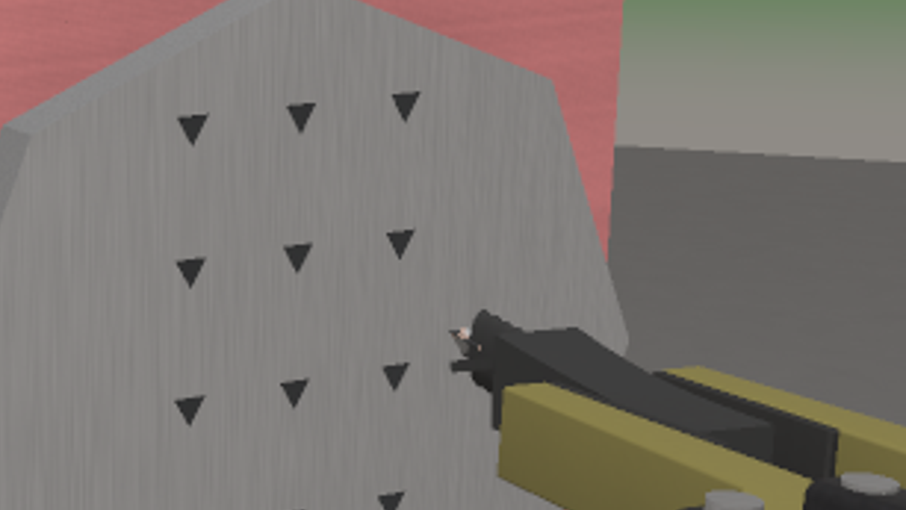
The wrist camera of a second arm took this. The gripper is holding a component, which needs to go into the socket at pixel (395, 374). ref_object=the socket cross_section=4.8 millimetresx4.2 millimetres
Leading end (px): (463,337)
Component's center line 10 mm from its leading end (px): (502,359)
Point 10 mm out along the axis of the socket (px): (439,393)
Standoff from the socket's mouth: 28.7 mm
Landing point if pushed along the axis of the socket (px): (332,286)
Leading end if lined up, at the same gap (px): (529,433)
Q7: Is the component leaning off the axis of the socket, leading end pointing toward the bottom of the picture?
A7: No
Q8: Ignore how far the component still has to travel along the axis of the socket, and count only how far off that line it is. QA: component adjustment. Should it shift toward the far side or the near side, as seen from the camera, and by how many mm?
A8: Far side, 16.7 mm
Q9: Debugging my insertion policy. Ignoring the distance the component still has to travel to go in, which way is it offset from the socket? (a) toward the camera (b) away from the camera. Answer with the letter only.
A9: a
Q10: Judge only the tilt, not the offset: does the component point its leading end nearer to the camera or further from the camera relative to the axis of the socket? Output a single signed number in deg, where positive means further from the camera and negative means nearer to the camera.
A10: 10
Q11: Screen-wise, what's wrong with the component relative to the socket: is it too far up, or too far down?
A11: It's too far up on the screen.
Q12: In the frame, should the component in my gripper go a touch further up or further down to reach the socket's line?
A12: down
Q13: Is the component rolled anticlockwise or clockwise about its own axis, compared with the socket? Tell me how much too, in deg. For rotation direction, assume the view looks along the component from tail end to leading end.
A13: Unclear from this view: somewhere between 11° clockwise and 19° anticlockwise. A closer look or another angle would help.
